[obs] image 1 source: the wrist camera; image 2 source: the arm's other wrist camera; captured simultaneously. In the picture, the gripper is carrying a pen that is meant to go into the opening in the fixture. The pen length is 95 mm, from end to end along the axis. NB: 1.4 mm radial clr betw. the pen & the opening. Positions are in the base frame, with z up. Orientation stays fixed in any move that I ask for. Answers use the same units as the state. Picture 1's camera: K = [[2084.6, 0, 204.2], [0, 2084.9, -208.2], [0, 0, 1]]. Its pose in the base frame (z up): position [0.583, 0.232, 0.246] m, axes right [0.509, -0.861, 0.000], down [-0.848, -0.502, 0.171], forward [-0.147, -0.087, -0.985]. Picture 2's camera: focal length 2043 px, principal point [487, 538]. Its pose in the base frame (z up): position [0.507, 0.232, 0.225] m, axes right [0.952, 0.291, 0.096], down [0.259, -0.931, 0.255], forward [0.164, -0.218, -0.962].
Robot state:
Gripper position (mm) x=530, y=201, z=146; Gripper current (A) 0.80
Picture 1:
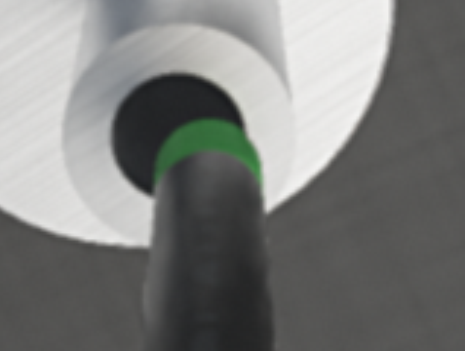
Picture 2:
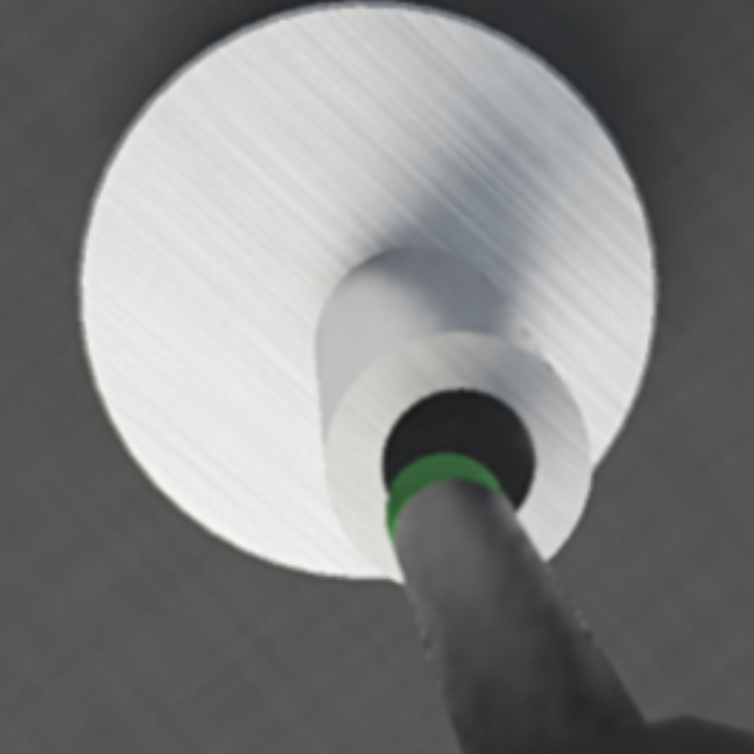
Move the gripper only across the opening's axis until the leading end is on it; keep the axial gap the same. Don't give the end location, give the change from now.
x=0, y=3, z=0
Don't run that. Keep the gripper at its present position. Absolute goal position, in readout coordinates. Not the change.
x=530, y=201, z=146
